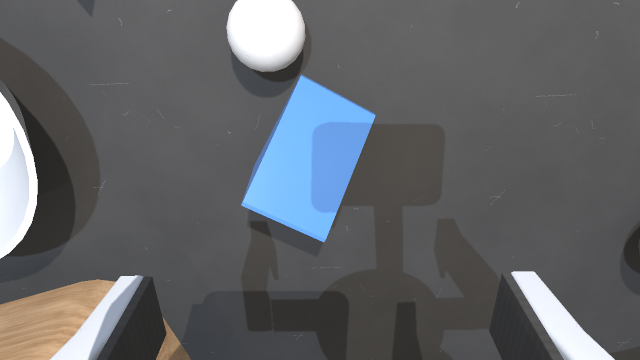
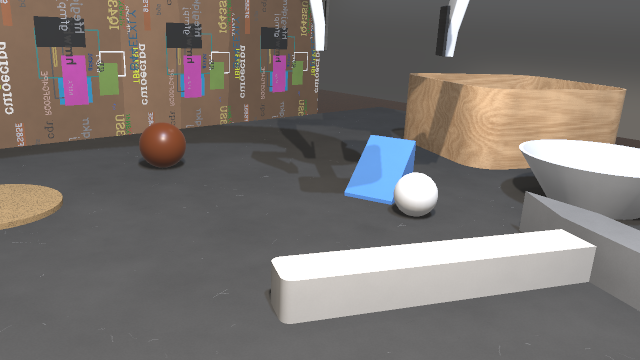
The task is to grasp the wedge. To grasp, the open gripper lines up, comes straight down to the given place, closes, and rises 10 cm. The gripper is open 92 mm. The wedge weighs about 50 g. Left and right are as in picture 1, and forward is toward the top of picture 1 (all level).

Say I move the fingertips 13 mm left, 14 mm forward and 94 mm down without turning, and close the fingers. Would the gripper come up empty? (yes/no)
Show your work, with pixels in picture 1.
Open fingertips: (196, 135) and (396, 132)
Their height above the table: 24 mm
Way in: clear.
The fingers overlap it by 8 mm from their tips.
They meet a corner or a slope.
That's too steep for friction to hold.
Answer: yes

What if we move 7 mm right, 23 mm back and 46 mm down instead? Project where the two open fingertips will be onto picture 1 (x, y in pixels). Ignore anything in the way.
(226, 267) and (458, 264)

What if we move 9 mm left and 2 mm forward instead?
(126, 299) and (463, 296)
